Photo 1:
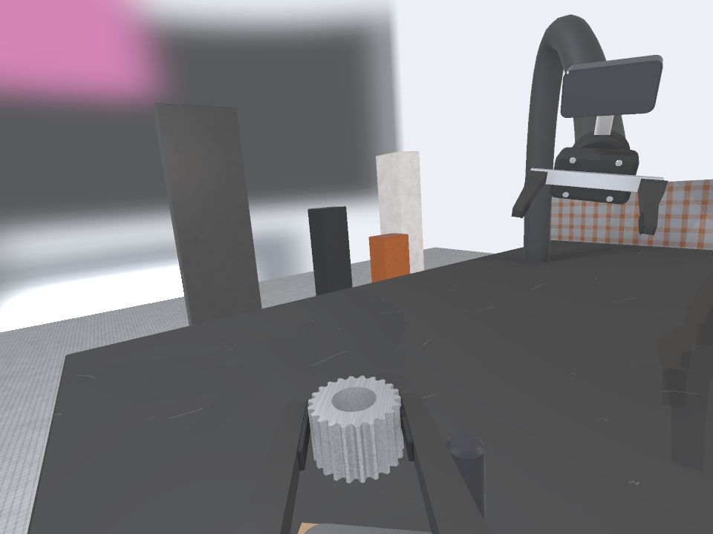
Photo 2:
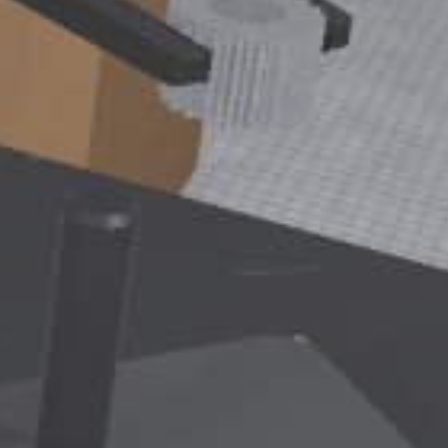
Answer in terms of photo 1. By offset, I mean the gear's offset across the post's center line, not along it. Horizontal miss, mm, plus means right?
-35.2 mm
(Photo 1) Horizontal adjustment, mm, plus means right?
35.2 mm
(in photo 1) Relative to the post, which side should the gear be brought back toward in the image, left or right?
Right
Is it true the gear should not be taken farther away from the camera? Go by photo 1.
No
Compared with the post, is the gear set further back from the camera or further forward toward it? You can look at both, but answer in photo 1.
Further forward
